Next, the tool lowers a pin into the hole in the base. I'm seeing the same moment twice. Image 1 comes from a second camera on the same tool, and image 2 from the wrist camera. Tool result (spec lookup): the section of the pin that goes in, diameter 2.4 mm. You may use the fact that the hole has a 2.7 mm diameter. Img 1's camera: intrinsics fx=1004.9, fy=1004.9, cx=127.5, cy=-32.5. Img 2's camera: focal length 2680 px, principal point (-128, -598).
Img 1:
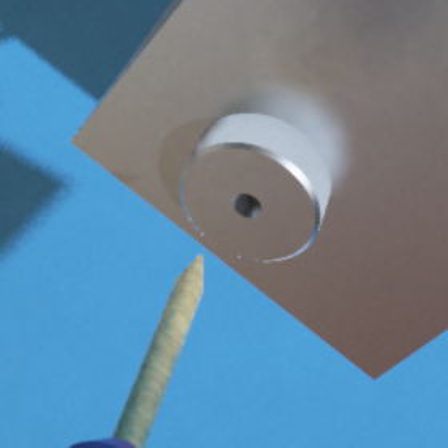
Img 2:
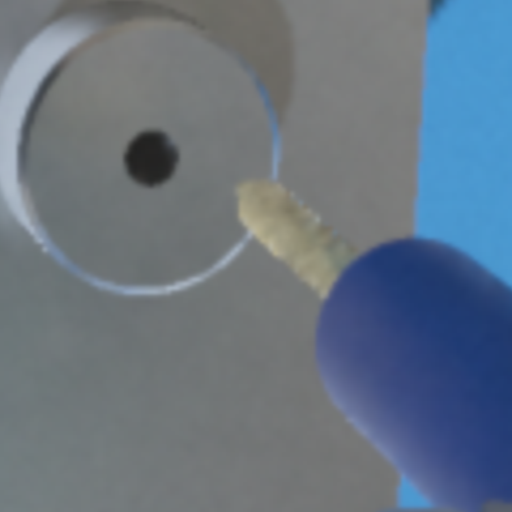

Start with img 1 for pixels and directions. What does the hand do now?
Swing the pin's tail end 3 degrees left, pivoting on its tip. Move the pin 0.0018 m right. Then guide it straight in.
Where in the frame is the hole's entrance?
(247, 205)
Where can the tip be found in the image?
(201, 255)
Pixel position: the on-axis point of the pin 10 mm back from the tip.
(166, 345)
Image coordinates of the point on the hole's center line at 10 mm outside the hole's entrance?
(214, 281)
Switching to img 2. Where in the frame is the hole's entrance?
(151, 158)
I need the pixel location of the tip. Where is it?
(240, 186)
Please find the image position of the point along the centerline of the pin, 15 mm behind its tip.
(350, 283)
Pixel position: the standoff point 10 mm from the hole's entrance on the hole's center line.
(219, 213)
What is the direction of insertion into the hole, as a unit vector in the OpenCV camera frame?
[-0.20, 0.03, 0.98]
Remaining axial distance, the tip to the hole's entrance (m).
0.0079 m
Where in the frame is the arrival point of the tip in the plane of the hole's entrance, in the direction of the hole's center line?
(186, 144)
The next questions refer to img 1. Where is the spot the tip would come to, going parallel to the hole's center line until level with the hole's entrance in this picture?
(227, 198)
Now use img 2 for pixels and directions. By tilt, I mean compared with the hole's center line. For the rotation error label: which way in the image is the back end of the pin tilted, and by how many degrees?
Left, 3°
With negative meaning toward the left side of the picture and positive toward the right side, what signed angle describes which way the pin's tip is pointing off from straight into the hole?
+3°
